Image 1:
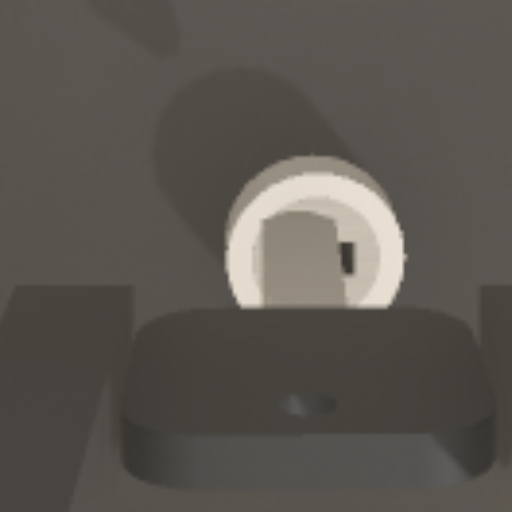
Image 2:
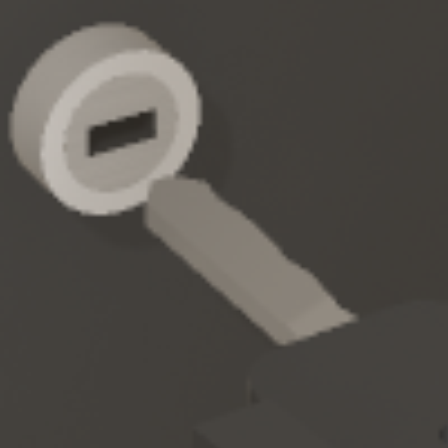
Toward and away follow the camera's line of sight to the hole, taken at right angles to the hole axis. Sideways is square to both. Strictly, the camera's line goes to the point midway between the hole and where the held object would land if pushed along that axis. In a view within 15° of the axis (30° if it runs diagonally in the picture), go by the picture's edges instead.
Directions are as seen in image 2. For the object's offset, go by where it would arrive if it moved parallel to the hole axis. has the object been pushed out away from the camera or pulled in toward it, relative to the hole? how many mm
pushed out away from the camera, 5 mm
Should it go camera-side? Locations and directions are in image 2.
Yes.
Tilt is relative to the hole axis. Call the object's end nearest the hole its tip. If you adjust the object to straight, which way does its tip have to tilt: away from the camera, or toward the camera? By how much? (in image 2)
Away from the camera, 5 degrees
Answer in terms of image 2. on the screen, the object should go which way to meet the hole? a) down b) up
b
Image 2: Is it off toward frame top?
No
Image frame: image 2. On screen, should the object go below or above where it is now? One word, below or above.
above
